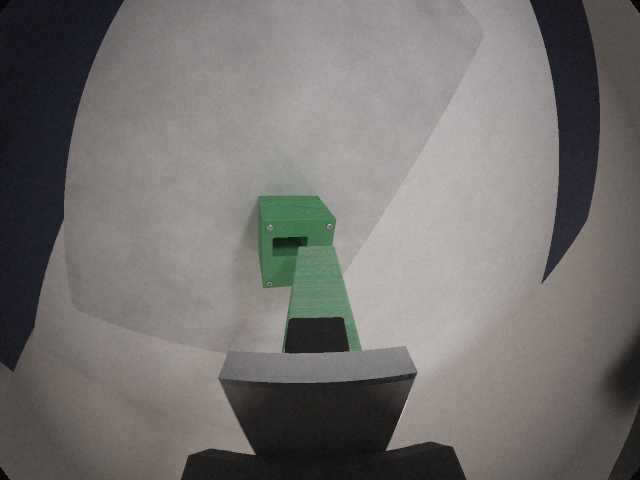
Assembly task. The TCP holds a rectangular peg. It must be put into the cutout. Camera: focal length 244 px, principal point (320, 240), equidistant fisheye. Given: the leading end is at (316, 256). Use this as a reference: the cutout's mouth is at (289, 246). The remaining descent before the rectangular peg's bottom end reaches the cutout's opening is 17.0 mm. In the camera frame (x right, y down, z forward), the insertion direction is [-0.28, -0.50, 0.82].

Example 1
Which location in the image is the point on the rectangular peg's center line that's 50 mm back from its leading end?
(318, 289)

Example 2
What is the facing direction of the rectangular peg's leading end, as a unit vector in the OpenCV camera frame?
[-0.03, -0.30, 0.95]

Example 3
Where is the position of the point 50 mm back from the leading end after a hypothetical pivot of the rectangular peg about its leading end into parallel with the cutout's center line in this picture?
(339, 303)

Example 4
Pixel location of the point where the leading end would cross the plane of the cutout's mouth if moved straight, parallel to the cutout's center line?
(311, 245)

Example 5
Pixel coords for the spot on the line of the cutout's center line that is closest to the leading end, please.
(294, 258)

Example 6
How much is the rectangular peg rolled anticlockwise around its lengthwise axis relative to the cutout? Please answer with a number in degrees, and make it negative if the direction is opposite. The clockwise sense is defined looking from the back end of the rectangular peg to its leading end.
6

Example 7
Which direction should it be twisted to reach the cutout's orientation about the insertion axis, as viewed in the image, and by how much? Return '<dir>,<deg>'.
clockwise,6

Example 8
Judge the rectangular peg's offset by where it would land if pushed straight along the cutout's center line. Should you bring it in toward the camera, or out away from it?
In toward the camera

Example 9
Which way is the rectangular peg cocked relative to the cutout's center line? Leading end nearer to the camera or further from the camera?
further

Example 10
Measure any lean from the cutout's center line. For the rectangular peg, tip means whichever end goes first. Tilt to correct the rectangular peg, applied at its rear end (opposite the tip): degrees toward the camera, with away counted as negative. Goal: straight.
-18°

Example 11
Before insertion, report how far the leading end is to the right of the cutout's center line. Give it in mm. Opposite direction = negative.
16.1

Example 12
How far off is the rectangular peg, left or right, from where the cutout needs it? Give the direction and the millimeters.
16.1 mm right

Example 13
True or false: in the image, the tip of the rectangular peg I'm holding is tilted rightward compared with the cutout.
True

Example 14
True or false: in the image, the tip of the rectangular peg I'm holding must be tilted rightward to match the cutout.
False
